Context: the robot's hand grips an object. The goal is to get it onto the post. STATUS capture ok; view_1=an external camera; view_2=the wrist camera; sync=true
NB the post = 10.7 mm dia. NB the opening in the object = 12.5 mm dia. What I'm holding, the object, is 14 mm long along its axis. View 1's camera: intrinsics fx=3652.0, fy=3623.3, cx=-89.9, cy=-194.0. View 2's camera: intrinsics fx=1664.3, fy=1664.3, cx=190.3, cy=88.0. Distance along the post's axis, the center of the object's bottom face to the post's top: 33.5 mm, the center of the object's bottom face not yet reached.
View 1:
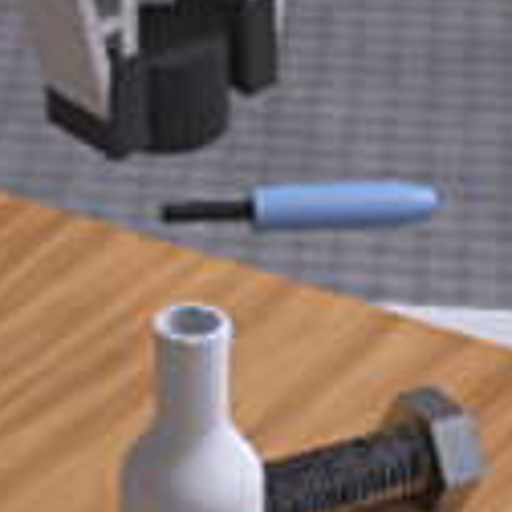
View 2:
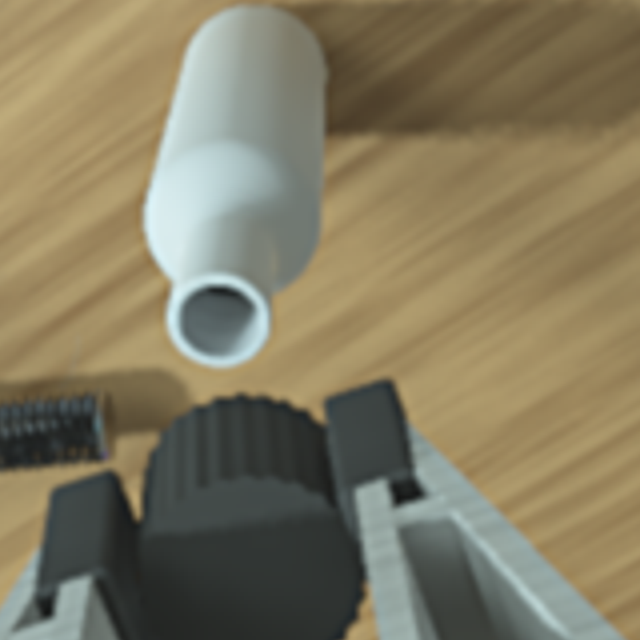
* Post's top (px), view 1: [191, 321]
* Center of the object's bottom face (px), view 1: [166, 121]
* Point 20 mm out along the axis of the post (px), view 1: [191, 197]
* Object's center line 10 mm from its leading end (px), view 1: [162, 60]
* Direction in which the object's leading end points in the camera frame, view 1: [0.08, 0.89, 0.45]
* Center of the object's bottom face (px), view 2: [246, 488]
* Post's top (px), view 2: [219, 321]
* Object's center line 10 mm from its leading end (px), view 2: [250, 551]
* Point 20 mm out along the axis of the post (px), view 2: [204, 421]
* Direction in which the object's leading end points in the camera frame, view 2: [0.00, -0.26, 0.96]
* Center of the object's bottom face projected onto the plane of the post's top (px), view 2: [262, 308]
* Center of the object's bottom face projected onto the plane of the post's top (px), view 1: [165, 332]

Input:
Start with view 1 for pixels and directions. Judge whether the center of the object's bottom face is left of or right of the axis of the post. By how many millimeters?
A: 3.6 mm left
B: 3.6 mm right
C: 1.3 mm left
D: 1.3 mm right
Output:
A

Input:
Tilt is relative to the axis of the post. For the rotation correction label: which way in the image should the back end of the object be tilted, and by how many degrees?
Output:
Right, 3°

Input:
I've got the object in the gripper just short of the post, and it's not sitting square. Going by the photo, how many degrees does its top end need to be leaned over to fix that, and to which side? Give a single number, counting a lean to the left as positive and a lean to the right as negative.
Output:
-3°

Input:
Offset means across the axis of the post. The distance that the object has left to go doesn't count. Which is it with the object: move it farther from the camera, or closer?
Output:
Move it farther from the camera, 3.2 mm.

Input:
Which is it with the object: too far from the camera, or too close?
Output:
Too close to the camera, 3.2 mm.

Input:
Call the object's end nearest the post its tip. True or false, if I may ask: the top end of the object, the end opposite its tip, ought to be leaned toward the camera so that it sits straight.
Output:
False

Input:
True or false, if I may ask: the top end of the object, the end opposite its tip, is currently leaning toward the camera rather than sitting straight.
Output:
True

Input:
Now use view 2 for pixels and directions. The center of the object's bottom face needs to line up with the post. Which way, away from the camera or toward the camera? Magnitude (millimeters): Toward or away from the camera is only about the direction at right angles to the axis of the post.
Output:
Away, 2.1 mm

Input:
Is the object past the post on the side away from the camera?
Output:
No
